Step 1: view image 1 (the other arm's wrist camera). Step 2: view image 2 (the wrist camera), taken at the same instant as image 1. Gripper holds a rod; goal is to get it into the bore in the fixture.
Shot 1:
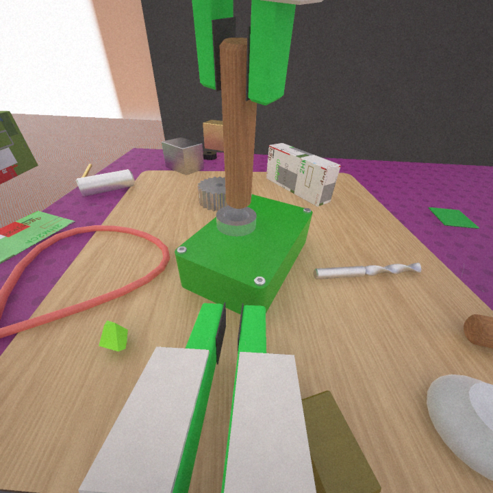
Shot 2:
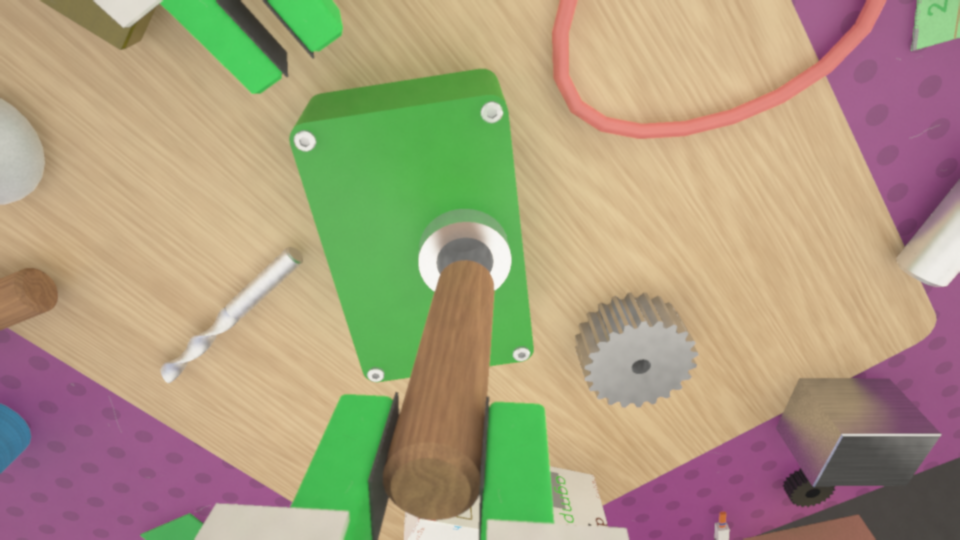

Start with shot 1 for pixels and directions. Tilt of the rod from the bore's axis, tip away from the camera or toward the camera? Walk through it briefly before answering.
If it were straight, the rod would be seen about 62° from end-on
It's seen about 51° from end-on
Its back end leans 62 - 51 = 11° toward the camera, so its tip points away from the camera
=> Away

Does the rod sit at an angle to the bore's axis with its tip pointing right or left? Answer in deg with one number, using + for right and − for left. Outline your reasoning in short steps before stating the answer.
Tip at [238, 202]
50 mm back along its center line: [239, 138]
If it were straight, that would be at [239, 132]
The difference has a component of 0.3 px left
At about 1.57 px/mm, that's 0.3 / 1.57 = 0.2 mm
Its back end leans asin(0.2 / 50) = 0° that way
=> 0

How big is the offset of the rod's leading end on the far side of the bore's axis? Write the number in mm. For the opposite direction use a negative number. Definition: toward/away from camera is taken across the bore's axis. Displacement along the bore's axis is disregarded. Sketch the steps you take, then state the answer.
Shot 1: tip at [238, 202], bore at [236, 214]
Shot 2: tip at [466, 284], bore at [465, 262]
Let g be the gap along the axis, d the offset away from shot 1's camera, and s the offset to the right in shot 1
s ≈ 1.5 mm
In shot 1 it looks 9.6 mm out along the axis: 0.86 g + 0.51 d = 9.6
In shot 2 it looks -0.2 mm across the axis (right is positive): 0.55 d - 0.84 s = -0.2
Solving: g = 10.0 mm, d = 1.9 mm
=> 1.9
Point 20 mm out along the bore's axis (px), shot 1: [236, 191]
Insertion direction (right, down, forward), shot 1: [-0.03, 0.77, 0.63]
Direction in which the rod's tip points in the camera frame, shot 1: [-0.03, 0.63, 0.78]
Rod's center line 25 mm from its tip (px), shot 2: [460, 318]
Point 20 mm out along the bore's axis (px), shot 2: [467, 295]
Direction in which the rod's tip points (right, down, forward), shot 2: [0.06, -0.39, 0.92]
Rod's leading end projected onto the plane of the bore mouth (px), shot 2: [464, 268]
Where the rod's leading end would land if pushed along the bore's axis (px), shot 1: [238, 213]
